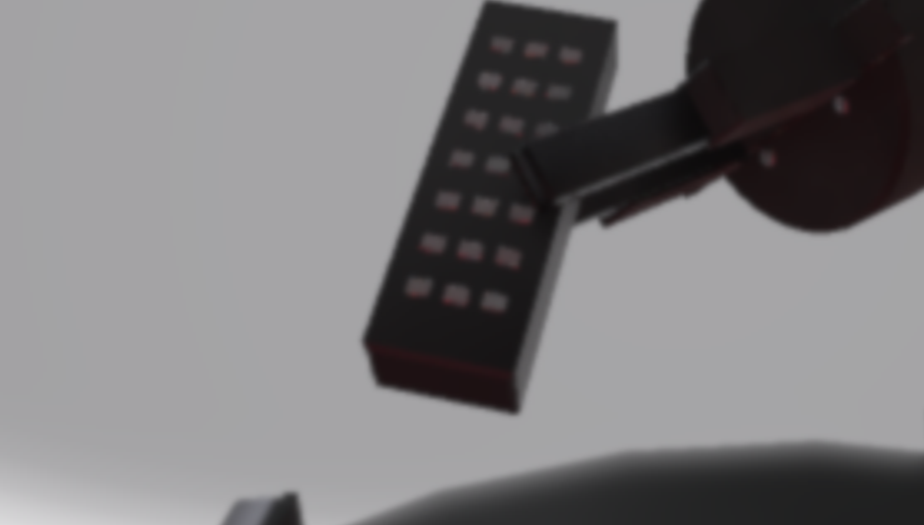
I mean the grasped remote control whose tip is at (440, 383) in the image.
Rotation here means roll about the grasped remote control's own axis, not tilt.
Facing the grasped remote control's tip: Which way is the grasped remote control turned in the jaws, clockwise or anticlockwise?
anticlockwise
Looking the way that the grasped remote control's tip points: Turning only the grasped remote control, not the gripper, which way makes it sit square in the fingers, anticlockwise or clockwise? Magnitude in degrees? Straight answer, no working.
anticlockwise, 31°
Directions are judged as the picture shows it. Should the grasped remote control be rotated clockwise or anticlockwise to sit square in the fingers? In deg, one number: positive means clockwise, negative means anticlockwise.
+31
